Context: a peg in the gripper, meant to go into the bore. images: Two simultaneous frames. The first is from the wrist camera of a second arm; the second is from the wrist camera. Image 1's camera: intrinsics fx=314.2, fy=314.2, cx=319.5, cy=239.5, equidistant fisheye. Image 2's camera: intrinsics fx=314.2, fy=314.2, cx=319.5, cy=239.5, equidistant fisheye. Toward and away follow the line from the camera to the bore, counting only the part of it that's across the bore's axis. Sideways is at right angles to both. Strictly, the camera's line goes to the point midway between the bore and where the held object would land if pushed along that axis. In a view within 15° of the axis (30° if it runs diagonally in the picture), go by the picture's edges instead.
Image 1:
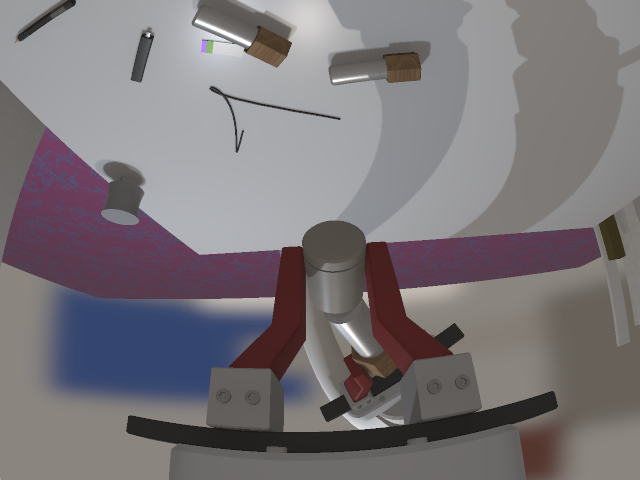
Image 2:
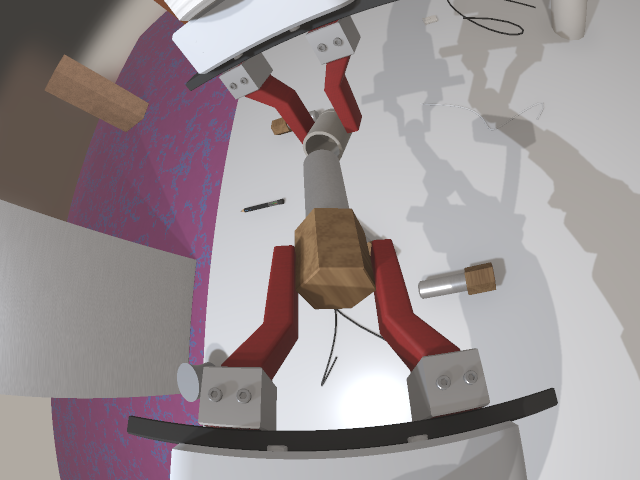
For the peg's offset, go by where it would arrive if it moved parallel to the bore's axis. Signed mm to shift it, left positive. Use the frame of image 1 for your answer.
1.9 mm
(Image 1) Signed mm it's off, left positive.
-1.9 mm
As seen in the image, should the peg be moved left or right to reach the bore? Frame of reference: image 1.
Left
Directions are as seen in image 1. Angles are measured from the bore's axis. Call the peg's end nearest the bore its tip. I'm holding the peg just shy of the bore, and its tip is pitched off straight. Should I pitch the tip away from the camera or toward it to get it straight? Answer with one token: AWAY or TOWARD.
AWAY
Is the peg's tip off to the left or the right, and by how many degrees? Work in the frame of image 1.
The left, 20°
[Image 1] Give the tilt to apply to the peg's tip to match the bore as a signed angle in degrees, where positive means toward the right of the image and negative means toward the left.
+20°
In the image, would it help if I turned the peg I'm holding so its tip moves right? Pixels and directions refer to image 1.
Yes
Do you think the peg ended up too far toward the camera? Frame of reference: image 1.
No
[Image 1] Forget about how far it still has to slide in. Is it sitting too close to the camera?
No
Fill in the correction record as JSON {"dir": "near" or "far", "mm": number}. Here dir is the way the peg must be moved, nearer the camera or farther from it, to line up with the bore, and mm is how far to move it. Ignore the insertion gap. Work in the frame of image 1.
{"dir": "near", "mm": 2.2}
